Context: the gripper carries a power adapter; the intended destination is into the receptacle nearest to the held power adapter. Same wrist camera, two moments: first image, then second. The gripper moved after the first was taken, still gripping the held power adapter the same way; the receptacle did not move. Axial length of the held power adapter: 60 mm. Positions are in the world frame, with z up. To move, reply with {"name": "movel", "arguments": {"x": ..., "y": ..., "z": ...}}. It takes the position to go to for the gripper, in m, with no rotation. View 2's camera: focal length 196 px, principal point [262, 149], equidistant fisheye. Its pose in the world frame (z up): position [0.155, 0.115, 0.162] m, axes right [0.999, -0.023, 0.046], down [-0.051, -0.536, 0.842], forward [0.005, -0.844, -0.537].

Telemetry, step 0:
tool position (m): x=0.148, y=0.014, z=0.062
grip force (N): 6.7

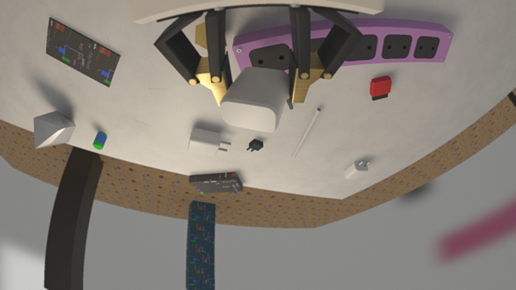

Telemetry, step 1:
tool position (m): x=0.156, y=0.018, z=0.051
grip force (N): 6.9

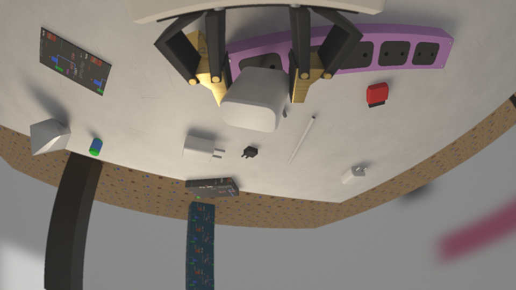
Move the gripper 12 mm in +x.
{"name": "movel", "arguments": {"x": 0.168, "y": 0.018, "z": 0.051}}
